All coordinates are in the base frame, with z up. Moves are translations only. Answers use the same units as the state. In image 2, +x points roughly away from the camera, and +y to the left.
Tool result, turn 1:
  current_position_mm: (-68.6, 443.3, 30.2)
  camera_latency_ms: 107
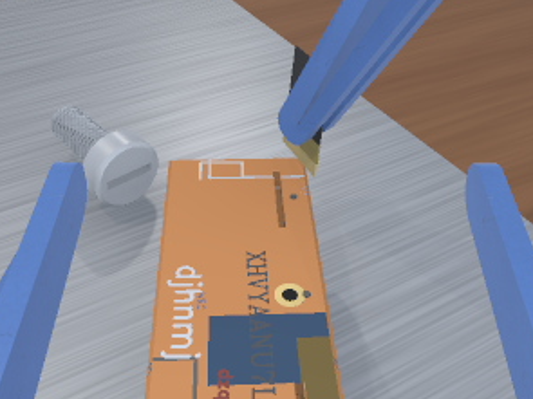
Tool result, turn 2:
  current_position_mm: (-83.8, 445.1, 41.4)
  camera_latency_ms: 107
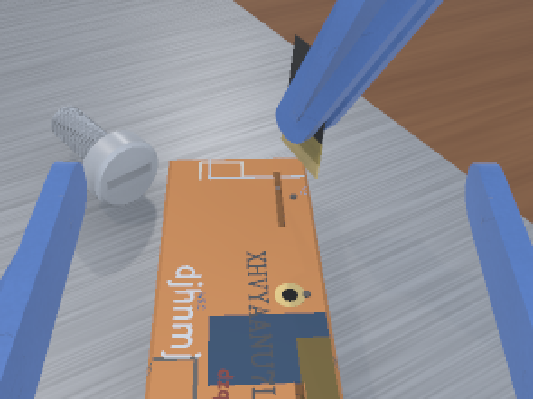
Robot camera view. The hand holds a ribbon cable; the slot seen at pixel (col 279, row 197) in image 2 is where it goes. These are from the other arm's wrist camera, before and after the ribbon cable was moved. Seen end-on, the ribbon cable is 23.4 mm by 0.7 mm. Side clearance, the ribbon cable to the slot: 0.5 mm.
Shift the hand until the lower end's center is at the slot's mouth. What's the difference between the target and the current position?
(-0.1, 4.9, -13.5)
